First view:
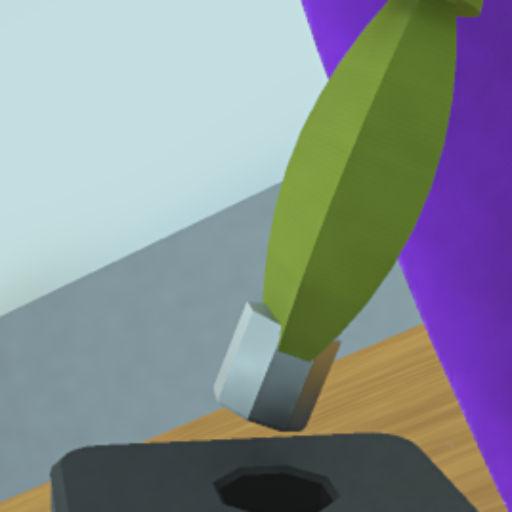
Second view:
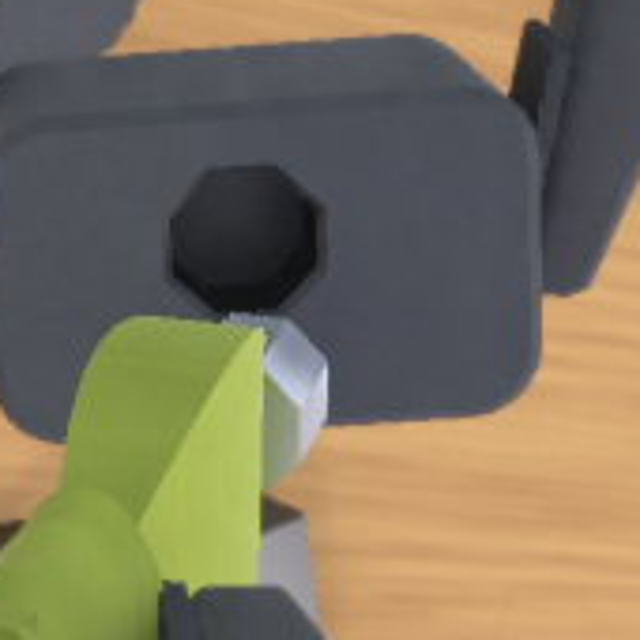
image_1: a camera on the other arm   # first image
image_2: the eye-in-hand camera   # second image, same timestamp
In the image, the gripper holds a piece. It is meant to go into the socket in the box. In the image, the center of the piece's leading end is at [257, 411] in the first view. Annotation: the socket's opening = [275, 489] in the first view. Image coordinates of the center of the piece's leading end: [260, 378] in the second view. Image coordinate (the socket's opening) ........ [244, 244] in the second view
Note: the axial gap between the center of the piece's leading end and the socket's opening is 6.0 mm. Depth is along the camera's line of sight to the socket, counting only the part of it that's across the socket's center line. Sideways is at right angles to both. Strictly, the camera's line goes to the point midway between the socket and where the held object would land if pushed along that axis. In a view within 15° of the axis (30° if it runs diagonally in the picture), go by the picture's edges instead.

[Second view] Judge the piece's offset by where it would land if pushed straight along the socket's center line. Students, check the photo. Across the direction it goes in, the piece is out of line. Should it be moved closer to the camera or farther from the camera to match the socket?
Closer
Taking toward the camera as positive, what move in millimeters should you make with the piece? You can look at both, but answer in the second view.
9.8 mm
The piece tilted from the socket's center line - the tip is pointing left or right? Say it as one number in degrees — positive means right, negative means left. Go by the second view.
19
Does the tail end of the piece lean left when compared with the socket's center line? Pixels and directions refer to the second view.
yes
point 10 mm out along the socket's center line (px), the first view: [279, 410]
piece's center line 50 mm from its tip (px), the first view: [414, 23]
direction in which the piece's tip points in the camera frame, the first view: [-0.35, 0.91, 0.22]
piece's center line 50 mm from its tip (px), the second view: [96, 626]
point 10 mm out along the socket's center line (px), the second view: [259, 276]
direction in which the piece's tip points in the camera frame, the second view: [0.36, -0.24, 0.90]
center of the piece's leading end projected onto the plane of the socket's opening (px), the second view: [251, 357]
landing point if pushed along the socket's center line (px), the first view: [255, 456]
